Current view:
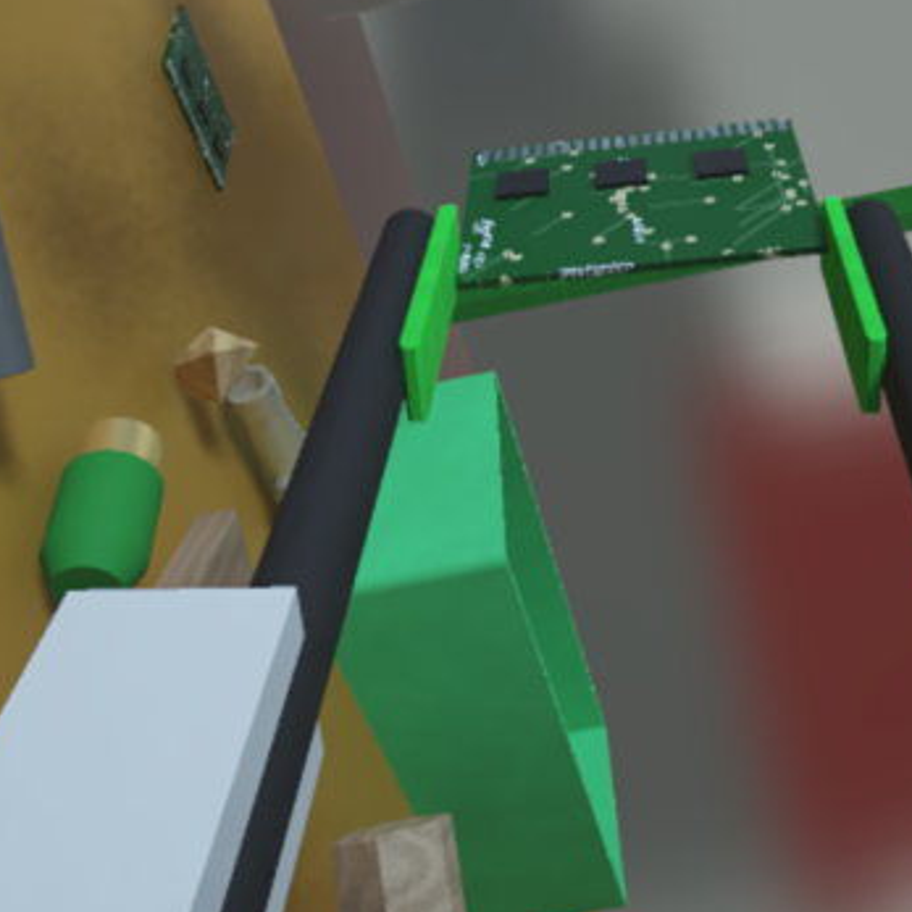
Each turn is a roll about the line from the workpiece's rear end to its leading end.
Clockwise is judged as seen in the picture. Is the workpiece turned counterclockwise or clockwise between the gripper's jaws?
Counterclockwise

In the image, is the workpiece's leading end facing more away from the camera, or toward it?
Away

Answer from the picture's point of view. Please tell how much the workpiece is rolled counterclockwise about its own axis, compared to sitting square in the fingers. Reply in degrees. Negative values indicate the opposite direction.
4

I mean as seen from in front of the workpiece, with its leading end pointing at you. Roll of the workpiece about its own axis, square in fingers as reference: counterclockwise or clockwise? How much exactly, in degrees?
Clockwise, 4°

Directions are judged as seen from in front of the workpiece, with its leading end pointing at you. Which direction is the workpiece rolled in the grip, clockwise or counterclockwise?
Clockwise
